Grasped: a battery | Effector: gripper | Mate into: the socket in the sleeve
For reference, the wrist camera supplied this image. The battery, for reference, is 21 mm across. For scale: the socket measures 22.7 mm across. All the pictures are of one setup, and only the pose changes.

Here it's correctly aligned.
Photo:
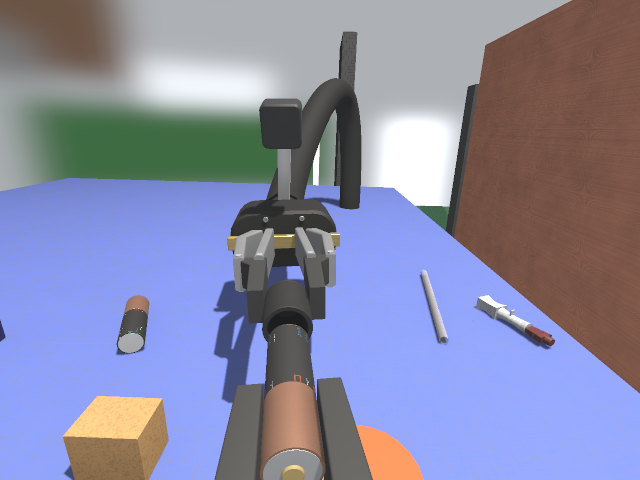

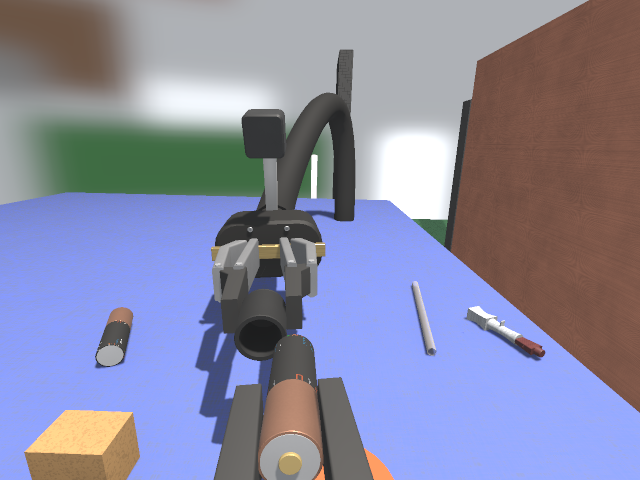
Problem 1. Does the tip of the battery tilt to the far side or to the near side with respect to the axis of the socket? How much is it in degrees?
Far side, 6.7 degrees
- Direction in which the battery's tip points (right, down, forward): [-0.06, -0.15, 0.99]

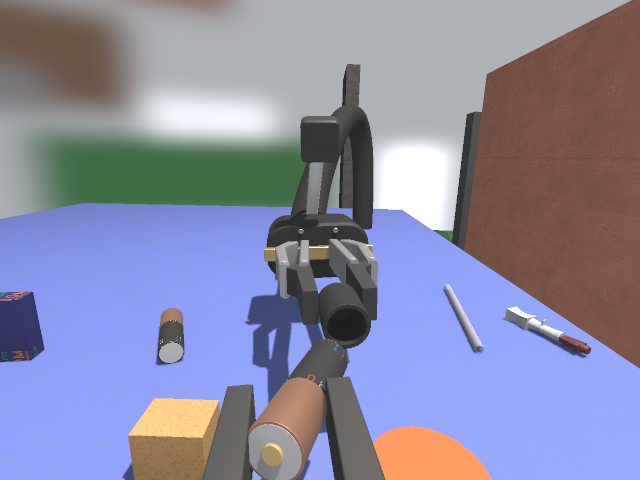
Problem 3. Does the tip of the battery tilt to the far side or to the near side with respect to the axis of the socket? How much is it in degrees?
Far side, 14.6 degrees
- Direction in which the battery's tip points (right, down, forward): [0.27, -0.09, 0.96]

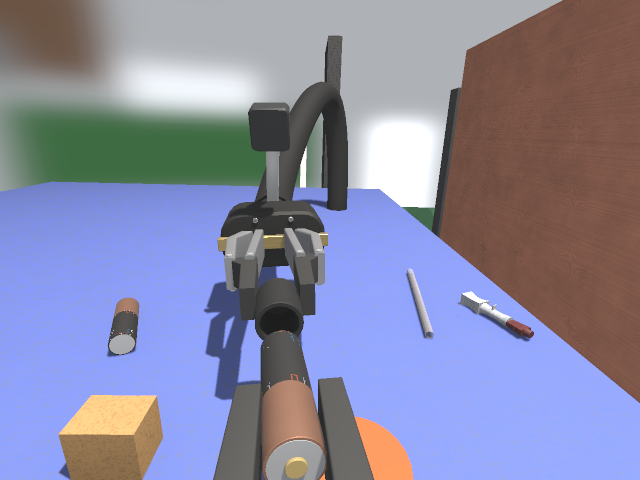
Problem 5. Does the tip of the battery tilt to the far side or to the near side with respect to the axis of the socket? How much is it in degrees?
Far side, 5.0 degrees
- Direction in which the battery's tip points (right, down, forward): [-0.18, -0.21, 0.96]

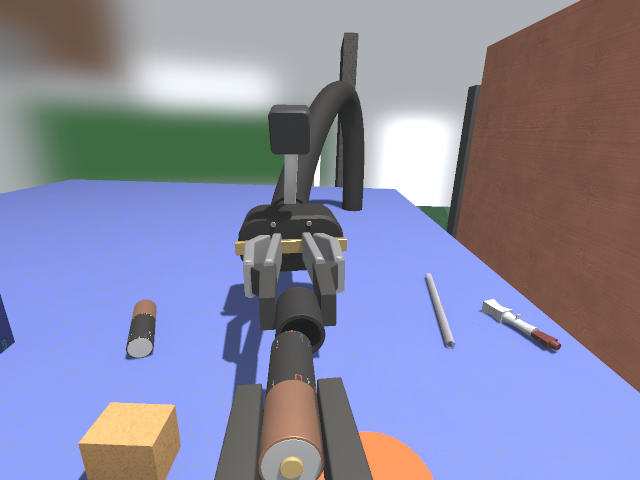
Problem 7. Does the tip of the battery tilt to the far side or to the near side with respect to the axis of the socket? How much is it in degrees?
Far side, 6.2 degrees
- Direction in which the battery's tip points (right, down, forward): [-0.08, -0.21, 0.97]

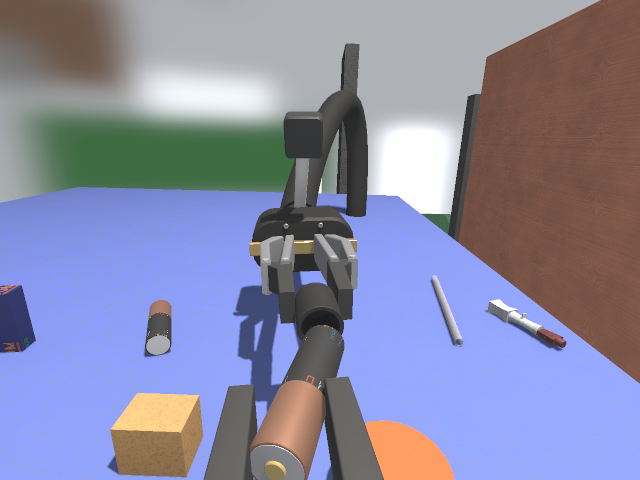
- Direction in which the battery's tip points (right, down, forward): [0.24, -0.29, 0.93]

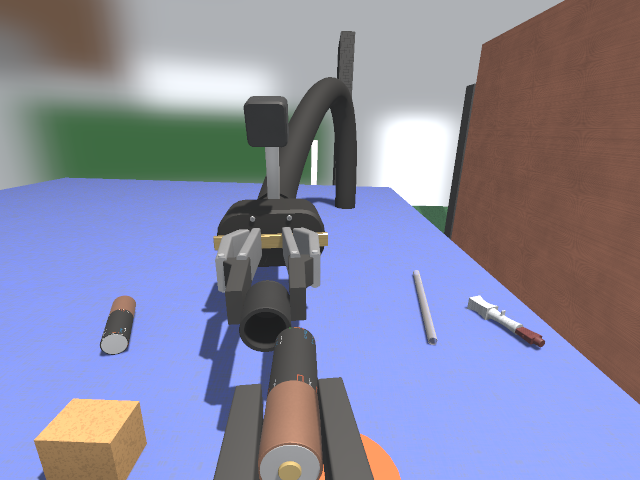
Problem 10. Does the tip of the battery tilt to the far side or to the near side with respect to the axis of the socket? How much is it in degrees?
Far side, 2.9 degrees
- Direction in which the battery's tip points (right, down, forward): [-0.05, -0.26, 0.96]

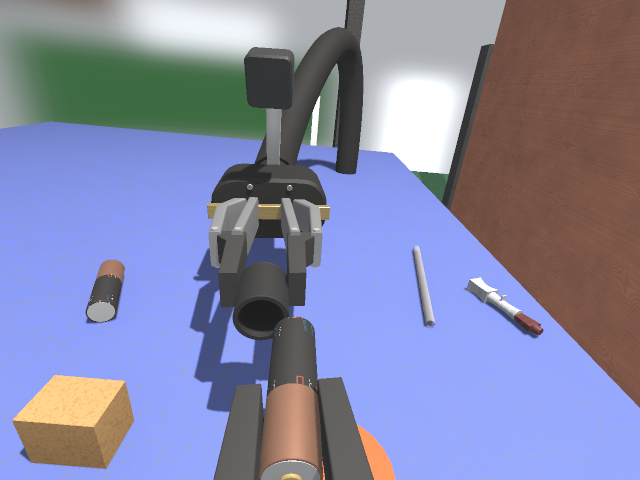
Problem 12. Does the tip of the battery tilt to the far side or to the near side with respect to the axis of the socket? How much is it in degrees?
Far side, 0.1 degrees
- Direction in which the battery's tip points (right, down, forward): [-0.05, -0.42, 0.91]
